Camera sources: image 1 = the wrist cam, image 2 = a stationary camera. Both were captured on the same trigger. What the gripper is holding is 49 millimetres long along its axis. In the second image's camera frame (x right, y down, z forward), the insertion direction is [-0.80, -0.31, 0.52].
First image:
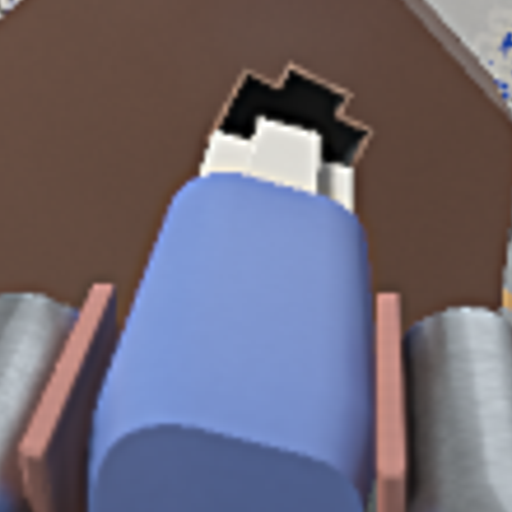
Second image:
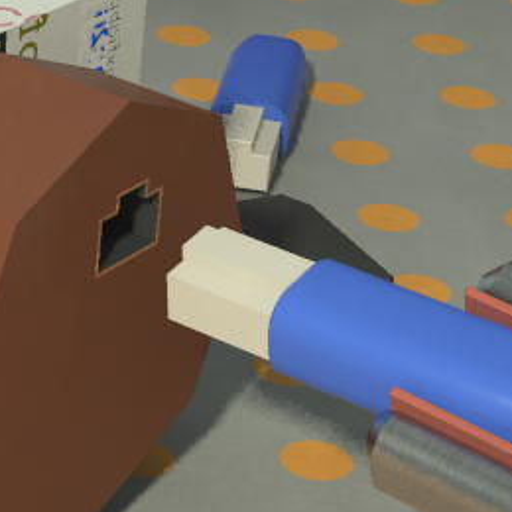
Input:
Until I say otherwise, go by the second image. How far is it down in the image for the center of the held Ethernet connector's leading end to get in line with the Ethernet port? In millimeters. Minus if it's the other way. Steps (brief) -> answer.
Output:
Leading end at (194, 271), Ethernet port at (129, 231)
Gap along the axis ≈ 10.2 mm
Pushed straight in, it lands at (125, 243)
Its miss has a component of 12.5 px down in the image
Scale that way ≈ 8.15 px/mm
Offset = 12.5 / 8.15 = 1.5 mm
So: -1.5

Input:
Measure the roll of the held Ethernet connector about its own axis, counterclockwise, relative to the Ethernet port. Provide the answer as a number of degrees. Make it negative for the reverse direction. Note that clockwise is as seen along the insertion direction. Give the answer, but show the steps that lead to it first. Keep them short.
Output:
Across its leading end, its midline runs from (193, 242) to (194, 300)
Matched to the Ethernet port, that would run from (197, 239) to (190, 303)
So it's rolled about 11° counterclockwise
So: 11

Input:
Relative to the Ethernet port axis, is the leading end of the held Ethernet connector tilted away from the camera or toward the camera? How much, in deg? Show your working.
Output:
If it were straight, the held Ethernet connector would be seen about 62° from end-on
It's seen about 62° from end-on
Its back end leans 62 - 62 = 0°
So: 0°
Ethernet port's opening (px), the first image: (289, 136)
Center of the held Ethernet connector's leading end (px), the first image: (271, 184)
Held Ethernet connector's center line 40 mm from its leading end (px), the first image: (236, 430)
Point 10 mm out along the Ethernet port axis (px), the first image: (285, 172)
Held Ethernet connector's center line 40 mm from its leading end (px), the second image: (487, 389)
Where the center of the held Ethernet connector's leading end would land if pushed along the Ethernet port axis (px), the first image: (277, 147)
